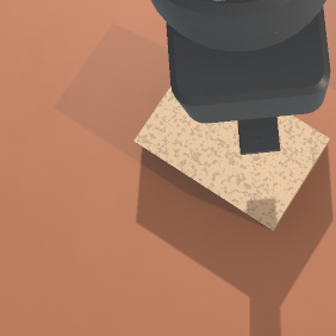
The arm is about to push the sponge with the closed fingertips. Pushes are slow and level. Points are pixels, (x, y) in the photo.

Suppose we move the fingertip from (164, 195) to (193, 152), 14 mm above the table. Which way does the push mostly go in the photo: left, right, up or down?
up

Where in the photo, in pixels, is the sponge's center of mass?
(233, 142)

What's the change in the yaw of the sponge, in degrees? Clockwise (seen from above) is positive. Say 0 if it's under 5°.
16
